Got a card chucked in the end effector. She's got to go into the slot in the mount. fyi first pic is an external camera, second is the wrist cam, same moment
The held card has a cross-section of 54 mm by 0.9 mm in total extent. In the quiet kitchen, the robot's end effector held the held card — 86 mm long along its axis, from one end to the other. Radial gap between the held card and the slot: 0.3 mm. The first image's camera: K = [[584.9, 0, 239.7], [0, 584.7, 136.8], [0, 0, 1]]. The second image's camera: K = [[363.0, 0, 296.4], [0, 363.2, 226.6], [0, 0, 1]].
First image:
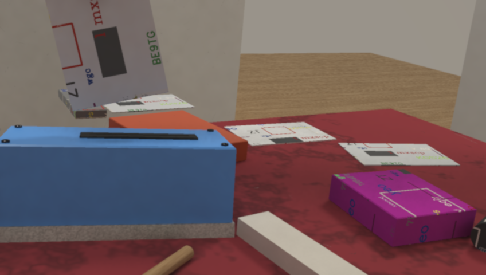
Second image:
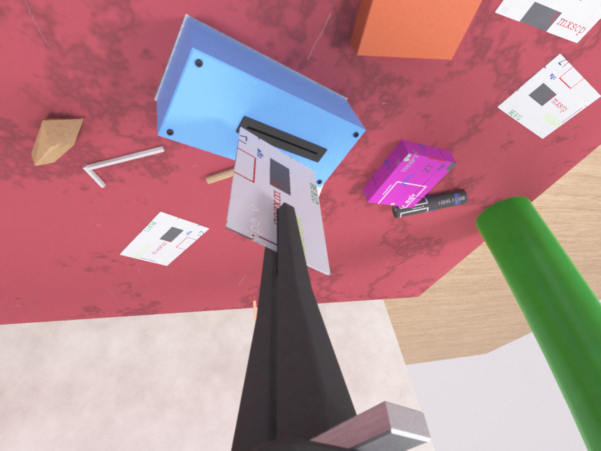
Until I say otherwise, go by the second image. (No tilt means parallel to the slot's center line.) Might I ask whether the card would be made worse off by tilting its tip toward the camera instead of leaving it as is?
No
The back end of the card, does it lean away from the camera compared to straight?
No
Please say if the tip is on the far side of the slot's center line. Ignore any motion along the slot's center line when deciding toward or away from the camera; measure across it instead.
no
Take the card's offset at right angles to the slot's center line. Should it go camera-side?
No.
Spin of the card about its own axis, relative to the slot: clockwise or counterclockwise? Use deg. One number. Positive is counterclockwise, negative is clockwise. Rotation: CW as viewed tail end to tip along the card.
-4
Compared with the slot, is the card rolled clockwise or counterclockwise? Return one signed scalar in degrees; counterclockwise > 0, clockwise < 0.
-4
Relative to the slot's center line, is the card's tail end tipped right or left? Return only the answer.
left
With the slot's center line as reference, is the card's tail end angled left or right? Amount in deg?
left, 9°
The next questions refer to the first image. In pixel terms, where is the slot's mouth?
(139, 134)
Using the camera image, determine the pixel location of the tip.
(121, 101)
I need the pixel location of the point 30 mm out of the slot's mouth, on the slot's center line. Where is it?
(141, 81)
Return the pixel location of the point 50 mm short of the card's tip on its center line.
(100, 11)
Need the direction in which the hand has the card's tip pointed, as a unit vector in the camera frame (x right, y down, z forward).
[0.18, 0.96, 0.23]
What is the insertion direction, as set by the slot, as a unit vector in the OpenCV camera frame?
[-0.06, 0.98, 0.17]
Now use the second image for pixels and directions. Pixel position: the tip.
(279, 150)
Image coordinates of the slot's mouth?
(284, 141)
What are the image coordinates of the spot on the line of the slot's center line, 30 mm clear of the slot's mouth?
(296, 171)
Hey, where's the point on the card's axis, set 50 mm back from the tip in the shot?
(280, 201)
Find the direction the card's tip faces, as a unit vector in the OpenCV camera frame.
[-0.05, -0.67, 0.74]
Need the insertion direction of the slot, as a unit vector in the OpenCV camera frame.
[-0.25, -0.73, 0.63]
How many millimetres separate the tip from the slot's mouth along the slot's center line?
18.4 mm
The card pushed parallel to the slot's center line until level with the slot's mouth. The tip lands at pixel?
(272, 133)
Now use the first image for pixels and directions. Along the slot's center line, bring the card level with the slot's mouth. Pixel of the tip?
(120, 133)
